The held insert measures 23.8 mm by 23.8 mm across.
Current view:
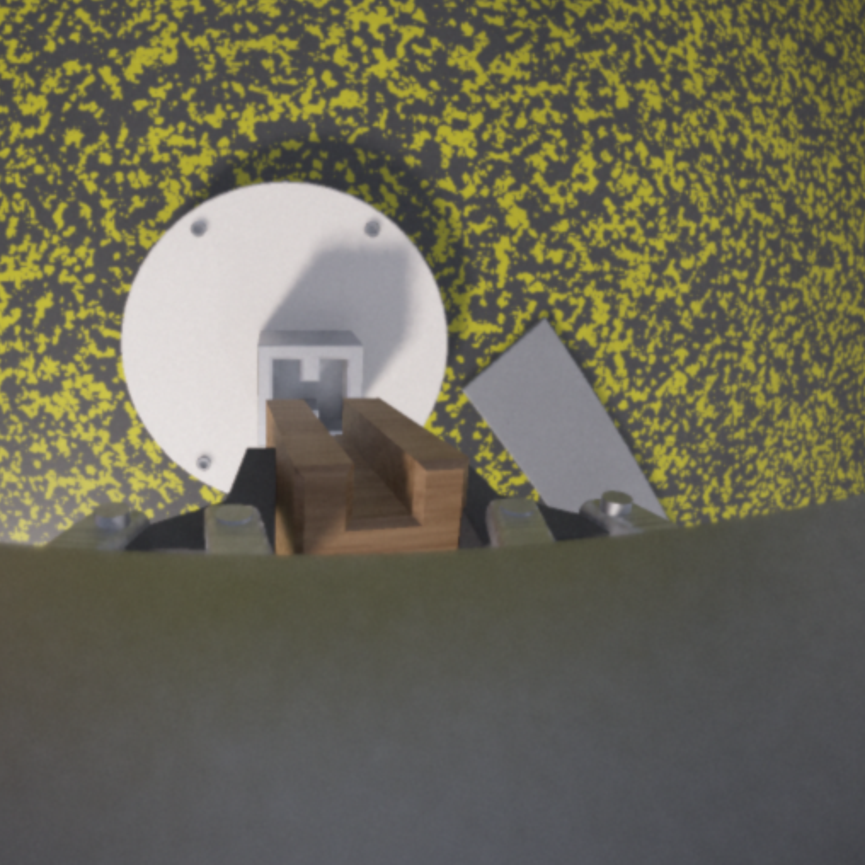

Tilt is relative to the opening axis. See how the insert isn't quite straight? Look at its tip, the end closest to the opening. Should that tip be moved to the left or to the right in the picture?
Right
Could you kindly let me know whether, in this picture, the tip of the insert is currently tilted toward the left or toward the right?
The tip is tilted toward the left.
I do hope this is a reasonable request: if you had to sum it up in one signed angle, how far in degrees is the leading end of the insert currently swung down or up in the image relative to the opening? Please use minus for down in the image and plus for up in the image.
-5°
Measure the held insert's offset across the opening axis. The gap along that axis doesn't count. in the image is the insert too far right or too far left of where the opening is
too far left
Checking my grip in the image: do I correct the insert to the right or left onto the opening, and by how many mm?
Right, 1.9 mm
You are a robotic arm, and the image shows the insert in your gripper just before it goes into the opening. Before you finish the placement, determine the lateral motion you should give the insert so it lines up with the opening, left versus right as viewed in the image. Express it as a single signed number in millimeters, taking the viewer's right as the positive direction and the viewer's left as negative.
+1.9 mm
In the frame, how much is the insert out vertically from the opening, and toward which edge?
8.8 mm, toward the top edge
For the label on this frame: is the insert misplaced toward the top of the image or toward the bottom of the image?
Top
